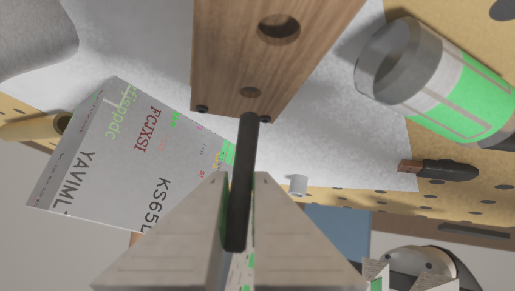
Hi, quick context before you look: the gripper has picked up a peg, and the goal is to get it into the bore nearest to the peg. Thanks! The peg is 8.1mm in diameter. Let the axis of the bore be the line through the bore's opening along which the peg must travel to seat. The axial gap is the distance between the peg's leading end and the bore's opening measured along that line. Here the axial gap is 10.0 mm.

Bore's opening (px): (250, 92)
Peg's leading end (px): (250, 114)
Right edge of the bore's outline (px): (261, 93)
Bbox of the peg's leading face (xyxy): [243, 111, 257, 117]
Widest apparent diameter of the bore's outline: 23 px
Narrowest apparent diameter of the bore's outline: 12 px
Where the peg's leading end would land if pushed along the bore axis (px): (252, 92)
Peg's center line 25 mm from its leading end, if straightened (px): (246, 175)

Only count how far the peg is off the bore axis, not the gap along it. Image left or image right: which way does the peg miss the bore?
Image right

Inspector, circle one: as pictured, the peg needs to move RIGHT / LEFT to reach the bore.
Left

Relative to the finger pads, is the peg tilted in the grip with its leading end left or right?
Right

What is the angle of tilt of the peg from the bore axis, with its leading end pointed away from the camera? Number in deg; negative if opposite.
-1

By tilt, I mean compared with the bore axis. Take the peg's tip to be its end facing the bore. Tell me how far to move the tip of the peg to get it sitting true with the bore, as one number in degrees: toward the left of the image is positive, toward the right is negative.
3°

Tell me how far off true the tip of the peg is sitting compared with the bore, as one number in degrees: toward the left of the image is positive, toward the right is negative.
-3°
